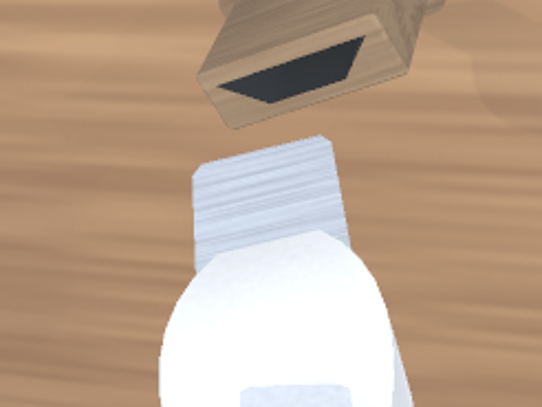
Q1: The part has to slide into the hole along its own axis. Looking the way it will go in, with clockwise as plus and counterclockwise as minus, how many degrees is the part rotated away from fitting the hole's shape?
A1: +18°
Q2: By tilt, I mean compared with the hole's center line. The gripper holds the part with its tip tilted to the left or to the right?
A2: The tip is tilted to the left.
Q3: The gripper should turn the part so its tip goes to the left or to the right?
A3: So the tip goes to the right.
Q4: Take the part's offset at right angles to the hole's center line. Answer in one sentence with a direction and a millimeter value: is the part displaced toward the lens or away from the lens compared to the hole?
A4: It is displaced 6 mm away from the lens.
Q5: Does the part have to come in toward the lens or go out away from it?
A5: in
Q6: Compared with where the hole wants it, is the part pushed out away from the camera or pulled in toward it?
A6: Pushed out
